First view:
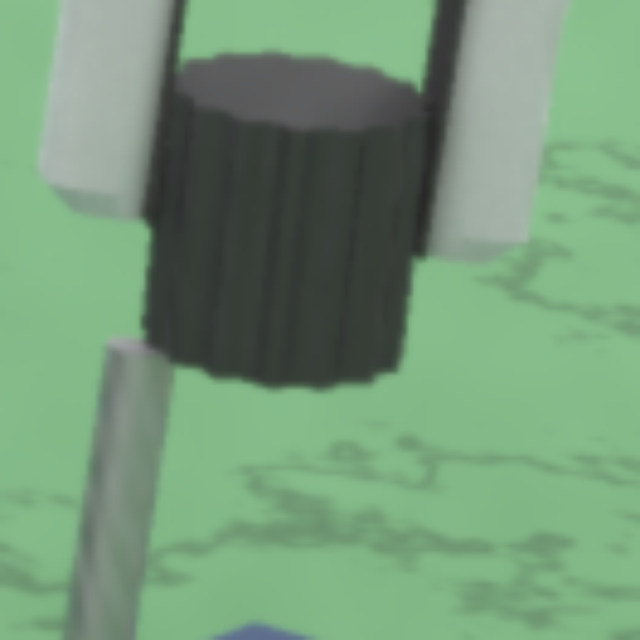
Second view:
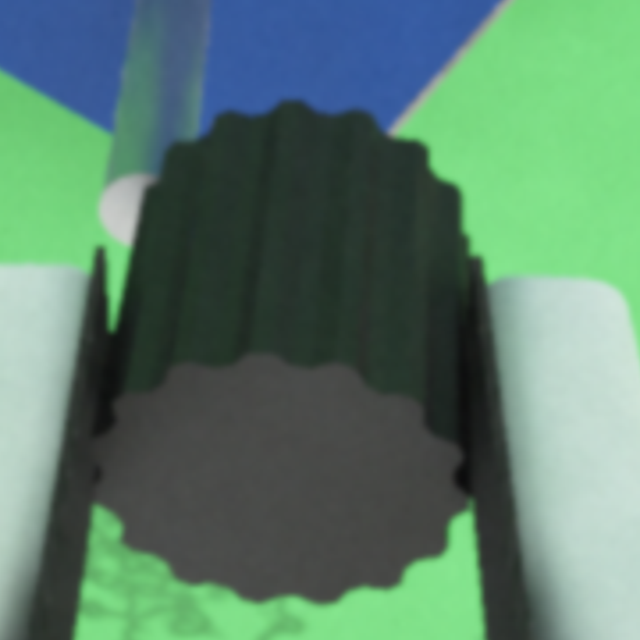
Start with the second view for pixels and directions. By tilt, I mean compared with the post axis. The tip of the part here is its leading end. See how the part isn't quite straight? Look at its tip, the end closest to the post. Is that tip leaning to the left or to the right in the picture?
Right

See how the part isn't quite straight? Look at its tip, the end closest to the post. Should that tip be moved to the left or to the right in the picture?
Left

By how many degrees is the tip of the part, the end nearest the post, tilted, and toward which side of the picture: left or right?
3° to the right

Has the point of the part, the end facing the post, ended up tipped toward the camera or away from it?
Toward the camera

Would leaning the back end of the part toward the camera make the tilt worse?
No

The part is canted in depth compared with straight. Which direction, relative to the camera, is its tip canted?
Toward the camera

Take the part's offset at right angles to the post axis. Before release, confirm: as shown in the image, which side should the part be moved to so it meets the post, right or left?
Left

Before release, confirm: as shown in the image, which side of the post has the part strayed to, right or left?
Right
